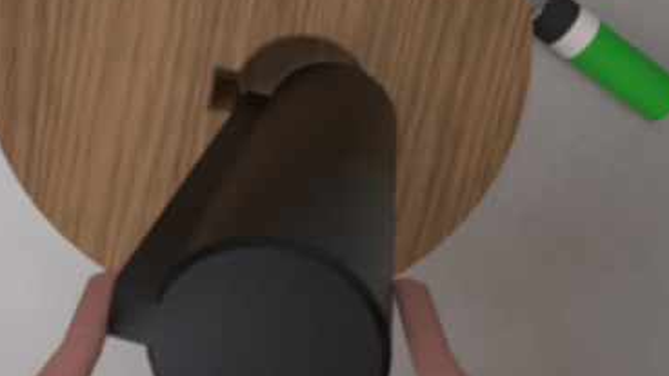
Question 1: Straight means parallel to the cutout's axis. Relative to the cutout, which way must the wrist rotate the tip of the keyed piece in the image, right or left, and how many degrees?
Left, 9 degrees

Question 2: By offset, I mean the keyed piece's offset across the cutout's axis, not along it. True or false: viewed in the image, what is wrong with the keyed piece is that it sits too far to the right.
True

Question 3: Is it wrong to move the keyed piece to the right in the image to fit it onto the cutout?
Yes

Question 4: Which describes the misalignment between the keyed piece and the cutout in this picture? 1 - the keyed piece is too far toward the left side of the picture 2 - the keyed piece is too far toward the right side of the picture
2

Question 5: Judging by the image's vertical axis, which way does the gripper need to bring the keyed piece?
Up

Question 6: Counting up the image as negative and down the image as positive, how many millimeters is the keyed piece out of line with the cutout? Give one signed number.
+3.4 mm

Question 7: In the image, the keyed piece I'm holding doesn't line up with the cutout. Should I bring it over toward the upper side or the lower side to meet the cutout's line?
upper
